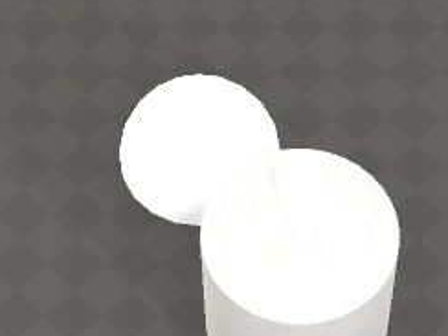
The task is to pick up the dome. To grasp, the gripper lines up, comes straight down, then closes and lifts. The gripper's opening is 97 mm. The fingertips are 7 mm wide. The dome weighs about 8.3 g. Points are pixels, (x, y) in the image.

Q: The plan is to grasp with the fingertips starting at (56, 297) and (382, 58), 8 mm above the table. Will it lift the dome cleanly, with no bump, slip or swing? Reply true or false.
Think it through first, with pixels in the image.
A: Way in: clear.
The fingers overlap it by 10 mm from their tips.
They meet a corner or a slope.
That's too steep for friction to hold.
Answer: false
